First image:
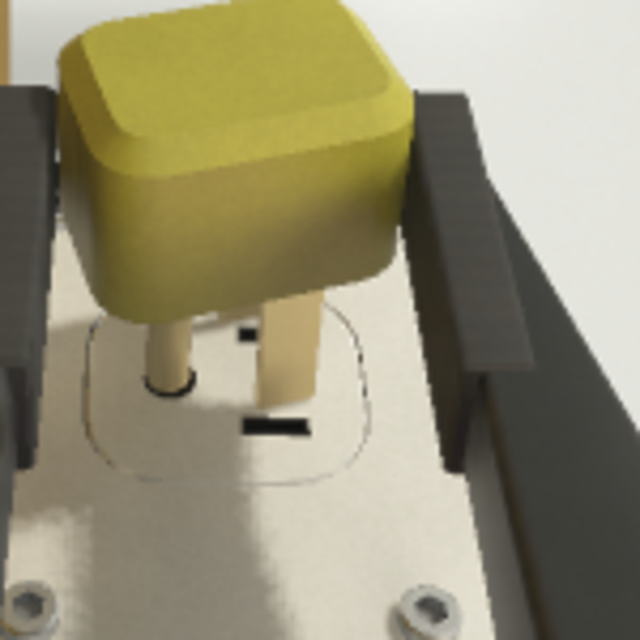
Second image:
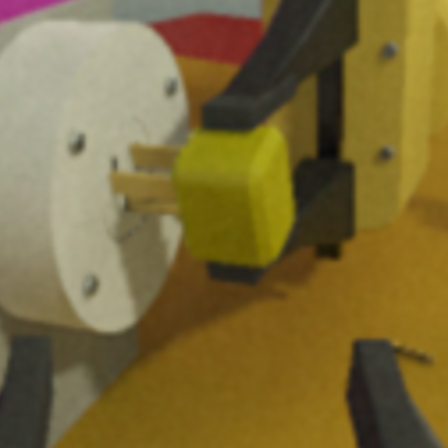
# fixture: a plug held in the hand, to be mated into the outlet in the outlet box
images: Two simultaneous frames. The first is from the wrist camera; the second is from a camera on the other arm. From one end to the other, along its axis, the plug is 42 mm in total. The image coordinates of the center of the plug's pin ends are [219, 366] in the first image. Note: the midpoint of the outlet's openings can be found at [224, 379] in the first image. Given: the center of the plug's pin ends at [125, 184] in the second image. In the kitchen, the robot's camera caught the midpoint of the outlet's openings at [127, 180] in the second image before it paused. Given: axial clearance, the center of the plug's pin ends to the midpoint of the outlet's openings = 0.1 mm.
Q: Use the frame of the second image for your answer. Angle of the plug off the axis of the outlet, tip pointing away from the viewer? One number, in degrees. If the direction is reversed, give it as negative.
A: 0
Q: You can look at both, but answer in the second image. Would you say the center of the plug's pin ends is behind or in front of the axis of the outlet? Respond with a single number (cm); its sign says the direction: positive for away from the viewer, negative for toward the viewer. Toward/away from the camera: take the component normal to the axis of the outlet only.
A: -0.13
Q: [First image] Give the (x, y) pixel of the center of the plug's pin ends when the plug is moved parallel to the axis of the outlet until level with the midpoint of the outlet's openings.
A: [219, 367]
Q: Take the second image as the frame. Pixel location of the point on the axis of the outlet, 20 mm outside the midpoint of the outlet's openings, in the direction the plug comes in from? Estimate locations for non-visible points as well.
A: [198, 186]
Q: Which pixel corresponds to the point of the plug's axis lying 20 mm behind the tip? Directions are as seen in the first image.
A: [225, 229]
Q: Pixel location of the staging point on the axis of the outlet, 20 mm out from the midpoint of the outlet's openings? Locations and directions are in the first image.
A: [231, 242]
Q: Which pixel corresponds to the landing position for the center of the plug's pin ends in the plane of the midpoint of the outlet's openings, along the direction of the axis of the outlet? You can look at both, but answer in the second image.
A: [124, 184]
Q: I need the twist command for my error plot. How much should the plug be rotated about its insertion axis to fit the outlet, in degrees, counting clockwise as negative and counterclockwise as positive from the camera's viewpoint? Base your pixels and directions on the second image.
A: -17°
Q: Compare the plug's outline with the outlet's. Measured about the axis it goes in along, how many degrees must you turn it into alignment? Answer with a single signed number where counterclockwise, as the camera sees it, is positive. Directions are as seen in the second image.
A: -17 degrees
